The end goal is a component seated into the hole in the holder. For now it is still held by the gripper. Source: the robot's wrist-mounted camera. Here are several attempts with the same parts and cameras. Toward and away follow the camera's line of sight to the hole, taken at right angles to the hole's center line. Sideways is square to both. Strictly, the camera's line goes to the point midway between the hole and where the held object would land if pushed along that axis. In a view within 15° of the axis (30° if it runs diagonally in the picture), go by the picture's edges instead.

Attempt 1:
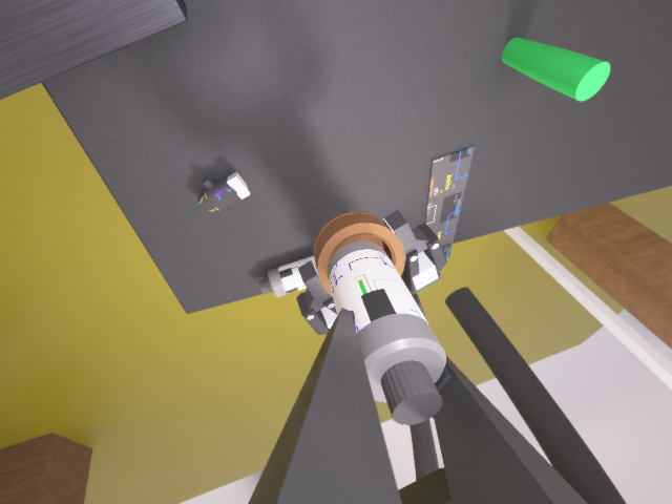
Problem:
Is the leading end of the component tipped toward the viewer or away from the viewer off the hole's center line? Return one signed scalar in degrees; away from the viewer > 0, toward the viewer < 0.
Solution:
-8
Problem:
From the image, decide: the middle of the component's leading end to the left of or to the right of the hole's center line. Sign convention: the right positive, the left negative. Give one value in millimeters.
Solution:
-3
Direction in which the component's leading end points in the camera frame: [-0.18, -0.52, 0.84]

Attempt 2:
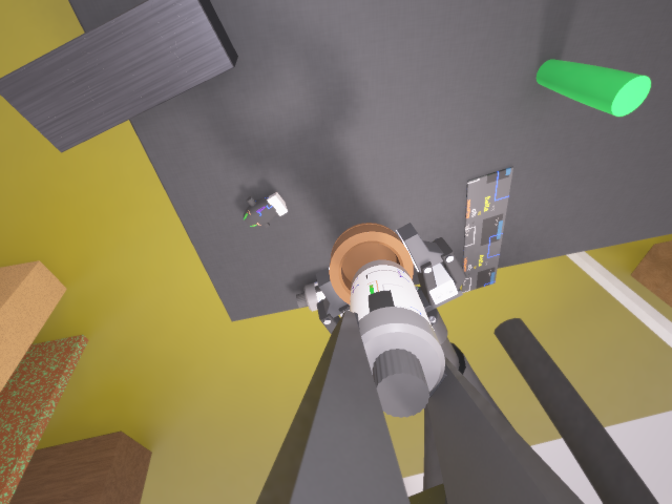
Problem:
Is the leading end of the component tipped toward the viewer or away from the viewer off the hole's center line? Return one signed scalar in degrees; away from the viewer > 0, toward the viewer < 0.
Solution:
+1
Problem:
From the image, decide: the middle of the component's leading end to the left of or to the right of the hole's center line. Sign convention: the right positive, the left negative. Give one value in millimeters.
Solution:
+3
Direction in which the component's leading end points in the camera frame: [0.06, -0.30, 0.95]

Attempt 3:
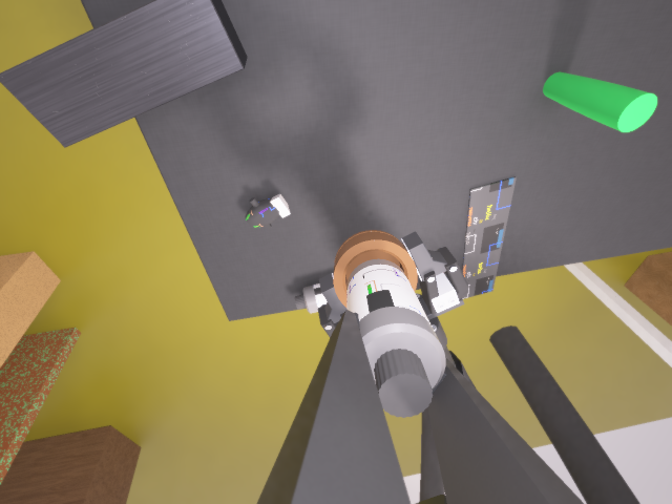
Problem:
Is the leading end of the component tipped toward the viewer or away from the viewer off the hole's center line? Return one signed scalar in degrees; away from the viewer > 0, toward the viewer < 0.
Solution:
0
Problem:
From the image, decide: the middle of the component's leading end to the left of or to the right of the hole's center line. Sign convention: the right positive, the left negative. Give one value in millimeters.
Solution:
0
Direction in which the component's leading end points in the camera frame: [0.02, -0.31, 0.95]

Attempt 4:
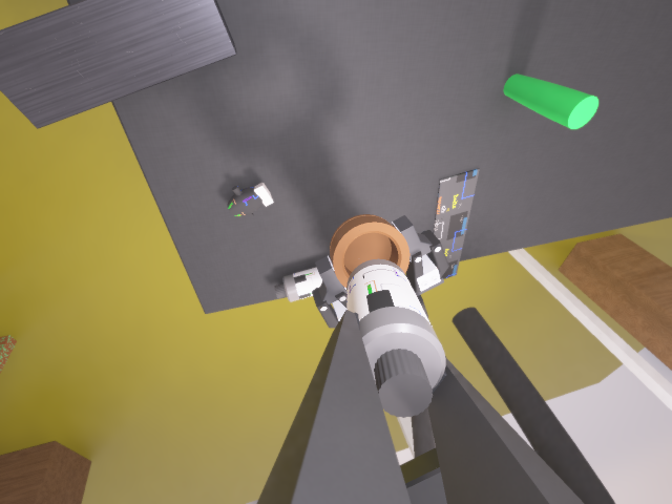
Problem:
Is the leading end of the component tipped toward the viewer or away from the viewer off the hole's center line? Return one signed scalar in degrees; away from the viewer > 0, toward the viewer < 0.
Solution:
+5
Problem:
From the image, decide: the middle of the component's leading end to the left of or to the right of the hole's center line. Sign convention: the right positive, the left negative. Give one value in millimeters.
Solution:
-5
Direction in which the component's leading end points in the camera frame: [0.02, -0.31, 0.95]

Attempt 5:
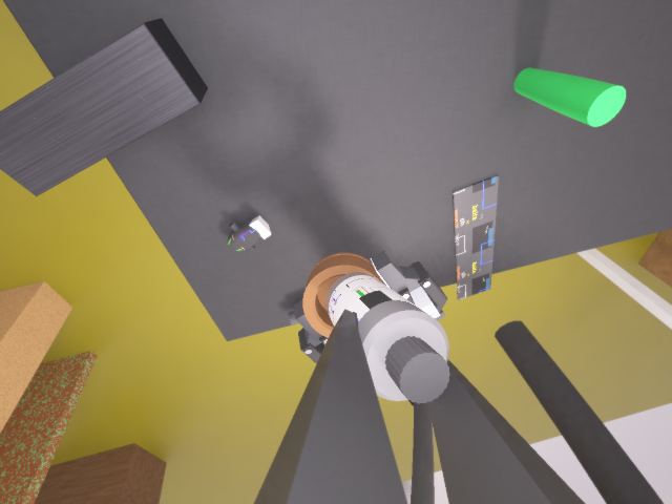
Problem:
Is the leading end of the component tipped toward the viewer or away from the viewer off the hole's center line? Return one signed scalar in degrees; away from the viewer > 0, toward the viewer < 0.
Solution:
+9
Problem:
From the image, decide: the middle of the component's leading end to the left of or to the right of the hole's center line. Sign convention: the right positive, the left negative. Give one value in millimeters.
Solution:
+6
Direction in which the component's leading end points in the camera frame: [-0.20, -0.14, 0.97]

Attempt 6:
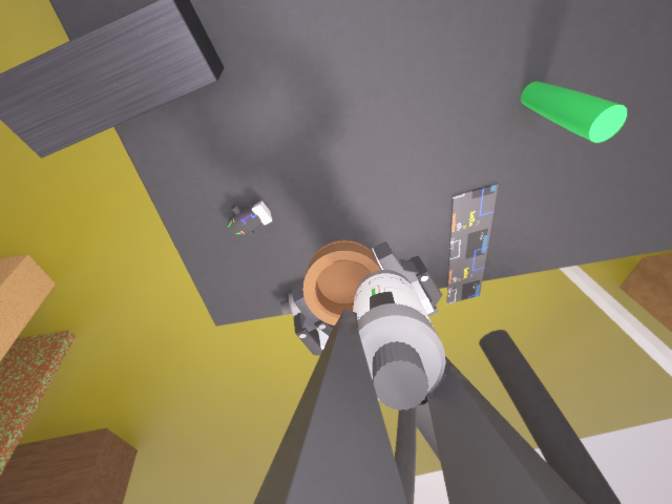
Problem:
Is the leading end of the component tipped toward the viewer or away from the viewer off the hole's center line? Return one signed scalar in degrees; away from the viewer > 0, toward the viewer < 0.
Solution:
+8
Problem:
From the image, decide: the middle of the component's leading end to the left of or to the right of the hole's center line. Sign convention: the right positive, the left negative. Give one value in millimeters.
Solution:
+21
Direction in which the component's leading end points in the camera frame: [0.09, -0.18, 0.98]

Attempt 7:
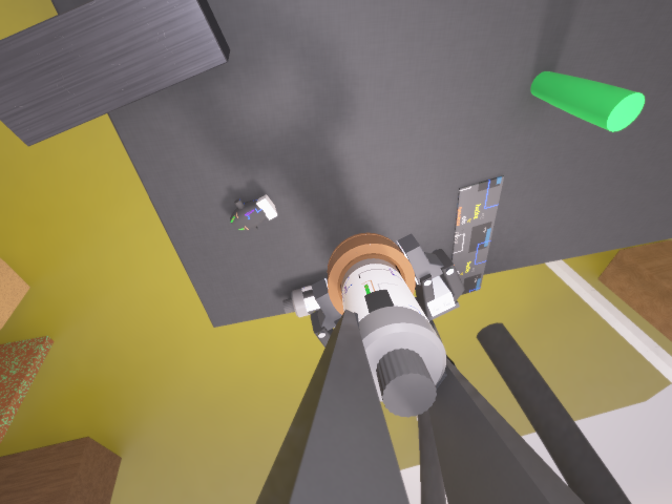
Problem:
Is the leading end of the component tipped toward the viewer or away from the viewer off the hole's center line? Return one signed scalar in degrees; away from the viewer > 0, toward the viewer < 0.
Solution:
0
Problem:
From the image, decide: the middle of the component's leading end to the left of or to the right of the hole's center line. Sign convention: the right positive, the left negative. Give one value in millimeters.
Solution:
0
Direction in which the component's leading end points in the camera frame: [-0.04, -0.31, 0.95]

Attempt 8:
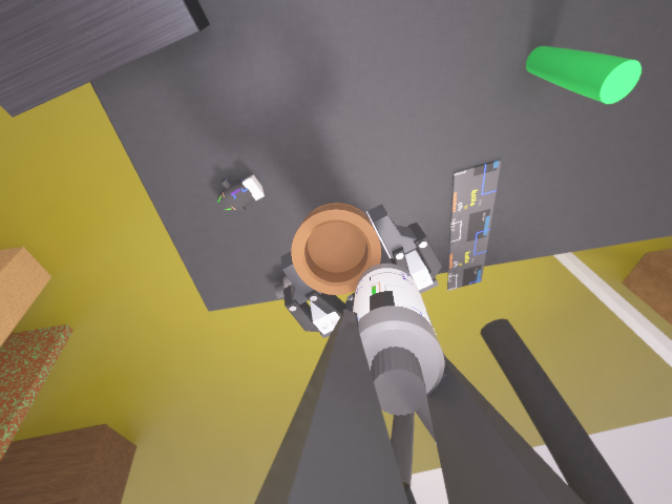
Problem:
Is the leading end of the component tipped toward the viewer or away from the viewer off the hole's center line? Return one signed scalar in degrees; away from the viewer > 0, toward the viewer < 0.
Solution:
+3
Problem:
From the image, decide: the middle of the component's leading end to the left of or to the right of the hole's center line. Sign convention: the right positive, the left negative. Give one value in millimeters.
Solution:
+23
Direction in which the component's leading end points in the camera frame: [0.11, -0.26, 0.96]
